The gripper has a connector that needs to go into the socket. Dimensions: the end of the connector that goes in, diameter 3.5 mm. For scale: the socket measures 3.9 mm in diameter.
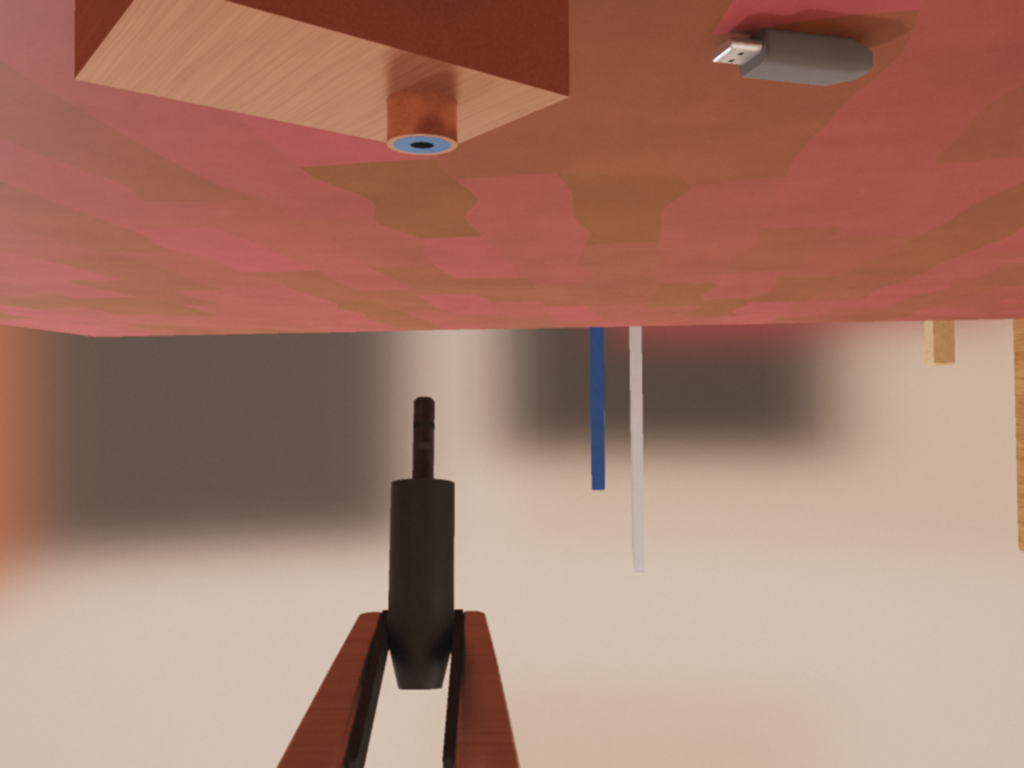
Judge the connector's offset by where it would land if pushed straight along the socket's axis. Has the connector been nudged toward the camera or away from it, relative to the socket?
Away from it

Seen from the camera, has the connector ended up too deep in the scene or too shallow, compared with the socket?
Too deep

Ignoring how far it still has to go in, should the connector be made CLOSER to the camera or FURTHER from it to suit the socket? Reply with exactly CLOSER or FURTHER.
CLOSER

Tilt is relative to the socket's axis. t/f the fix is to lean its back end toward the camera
false
